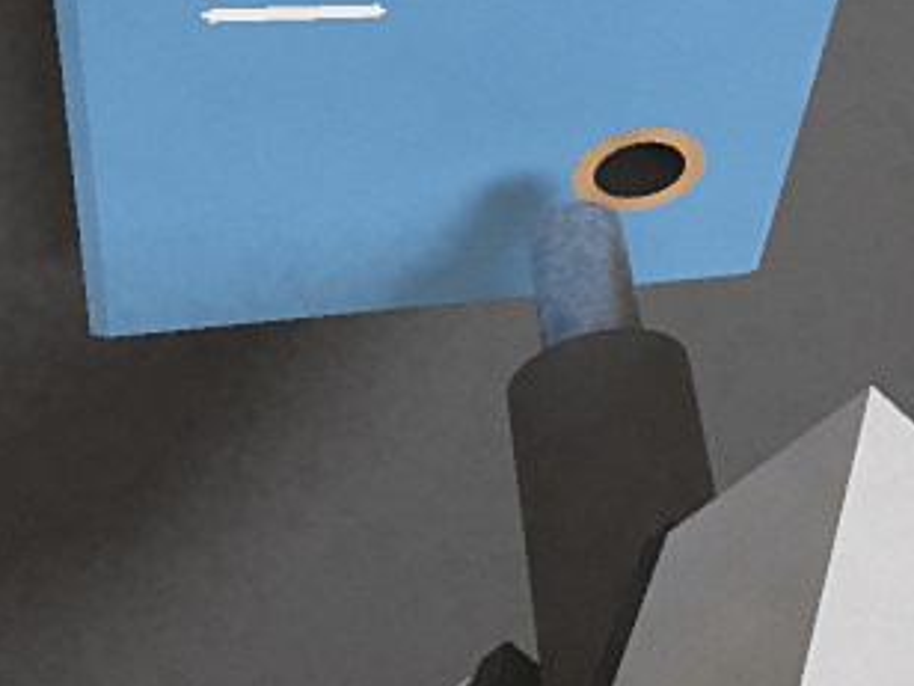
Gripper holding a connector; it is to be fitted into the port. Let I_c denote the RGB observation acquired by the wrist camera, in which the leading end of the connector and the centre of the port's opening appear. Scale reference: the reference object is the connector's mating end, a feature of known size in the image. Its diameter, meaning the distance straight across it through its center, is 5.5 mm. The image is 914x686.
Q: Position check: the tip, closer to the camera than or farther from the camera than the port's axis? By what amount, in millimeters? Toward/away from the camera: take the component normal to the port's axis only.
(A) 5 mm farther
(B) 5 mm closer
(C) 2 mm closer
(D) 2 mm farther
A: B
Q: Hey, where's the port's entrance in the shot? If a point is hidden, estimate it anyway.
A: [640, 170]
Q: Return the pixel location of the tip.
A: [573, 220]
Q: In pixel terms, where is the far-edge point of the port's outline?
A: [644, 196]
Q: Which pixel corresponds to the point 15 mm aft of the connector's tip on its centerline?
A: [609, 442]
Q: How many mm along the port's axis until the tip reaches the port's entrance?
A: 7 mm
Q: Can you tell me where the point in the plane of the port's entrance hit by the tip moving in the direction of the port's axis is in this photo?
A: [560, 135]
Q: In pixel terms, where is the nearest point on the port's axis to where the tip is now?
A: [656, 252]
